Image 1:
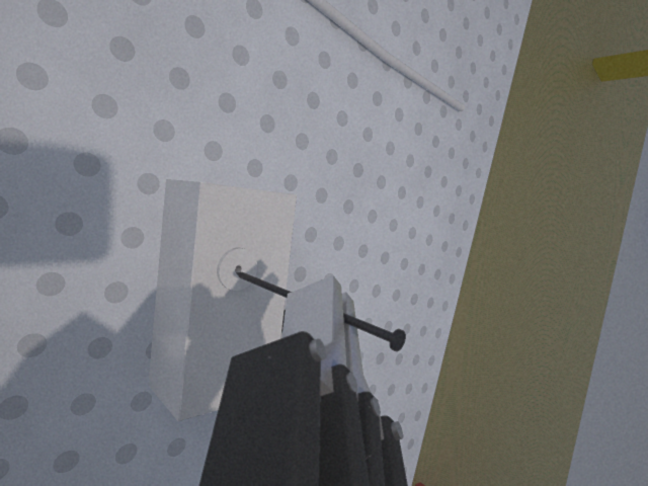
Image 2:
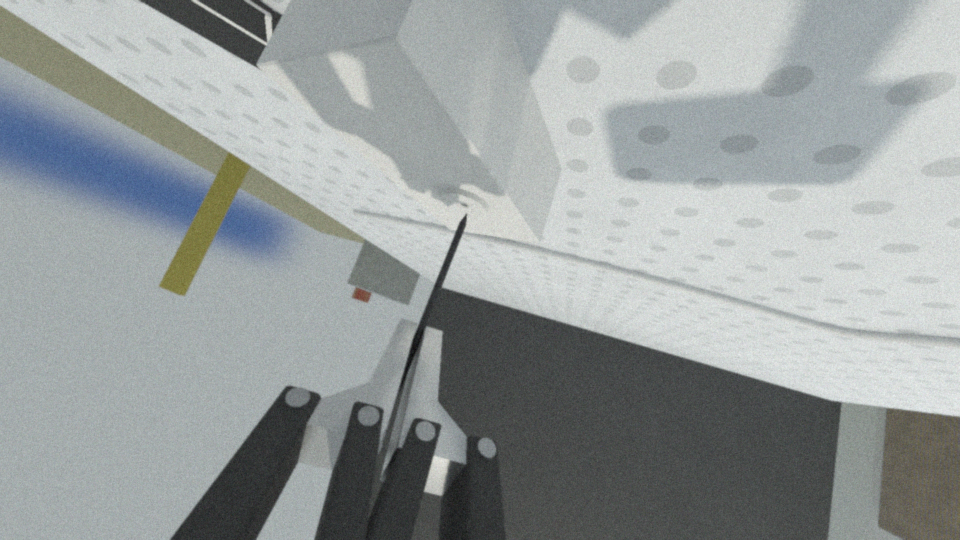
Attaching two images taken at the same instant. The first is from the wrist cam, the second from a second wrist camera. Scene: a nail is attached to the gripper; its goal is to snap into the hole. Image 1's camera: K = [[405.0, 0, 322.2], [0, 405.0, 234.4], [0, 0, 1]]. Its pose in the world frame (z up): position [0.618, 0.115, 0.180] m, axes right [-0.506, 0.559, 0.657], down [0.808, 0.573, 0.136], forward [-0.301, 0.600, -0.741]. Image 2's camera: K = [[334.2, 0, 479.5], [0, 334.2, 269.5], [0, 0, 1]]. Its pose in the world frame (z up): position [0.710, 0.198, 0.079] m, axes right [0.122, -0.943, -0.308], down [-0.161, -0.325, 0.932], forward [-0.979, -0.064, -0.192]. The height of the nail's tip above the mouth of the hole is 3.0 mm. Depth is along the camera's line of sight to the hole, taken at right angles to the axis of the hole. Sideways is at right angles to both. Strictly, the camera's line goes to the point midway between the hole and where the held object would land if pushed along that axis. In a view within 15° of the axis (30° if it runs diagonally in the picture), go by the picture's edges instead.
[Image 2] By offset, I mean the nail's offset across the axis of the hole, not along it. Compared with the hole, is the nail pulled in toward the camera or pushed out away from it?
Pulled in
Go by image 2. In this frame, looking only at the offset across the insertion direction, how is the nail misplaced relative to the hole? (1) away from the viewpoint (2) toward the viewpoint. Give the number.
2
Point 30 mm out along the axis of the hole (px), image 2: (435, 285)
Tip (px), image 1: (236, 272)
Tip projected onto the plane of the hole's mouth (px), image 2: (469, 205)
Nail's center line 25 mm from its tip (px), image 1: (273, 288)
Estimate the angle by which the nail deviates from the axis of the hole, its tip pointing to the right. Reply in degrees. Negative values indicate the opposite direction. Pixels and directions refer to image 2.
+2.2
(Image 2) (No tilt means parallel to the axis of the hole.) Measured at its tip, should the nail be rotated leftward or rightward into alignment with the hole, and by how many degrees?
Leftward, 2.2°
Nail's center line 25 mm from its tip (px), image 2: (440, 280)
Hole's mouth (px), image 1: (239, 269)
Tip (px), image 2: (466, 213)
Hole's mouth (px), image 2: (463, 205)
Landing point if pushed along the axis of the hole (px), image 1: (232, 271)
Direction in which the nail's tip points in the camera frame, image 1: [-0.68, -0.15, 0.72]
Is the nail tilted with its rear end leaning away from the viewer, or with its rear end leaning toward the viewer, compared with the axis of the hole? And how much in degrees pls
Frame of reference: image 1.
2.2° away
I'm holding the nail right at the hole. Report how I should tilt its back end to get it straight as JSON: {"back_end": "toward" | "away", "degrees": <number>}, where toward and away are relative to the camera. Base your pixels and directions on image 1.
{"back_end": "toward", "degrees": 2.2}
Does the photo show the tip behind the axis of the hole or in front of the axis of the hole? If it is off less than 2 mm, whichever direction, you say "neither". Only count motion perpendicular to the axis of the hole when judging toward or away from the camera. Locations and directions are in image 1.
In front
